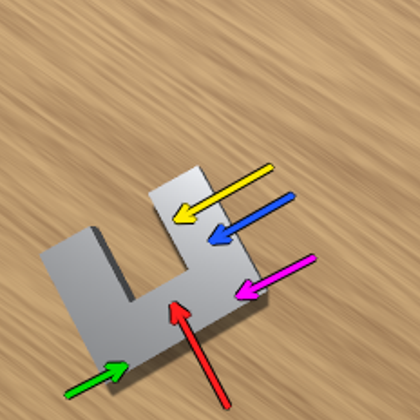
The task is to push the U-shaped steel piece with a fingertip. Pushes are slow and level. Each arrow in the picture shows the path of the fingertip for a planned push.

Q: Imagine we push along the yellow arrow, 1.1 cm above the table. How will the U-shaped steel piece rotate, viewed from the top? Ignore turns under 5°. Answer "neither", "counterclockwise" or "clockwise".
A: counterclockwise

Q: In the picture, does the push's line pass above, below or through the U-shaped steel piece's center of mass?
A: Above it

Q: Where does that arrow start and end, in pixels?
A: From [270, 167] to [177, 219]
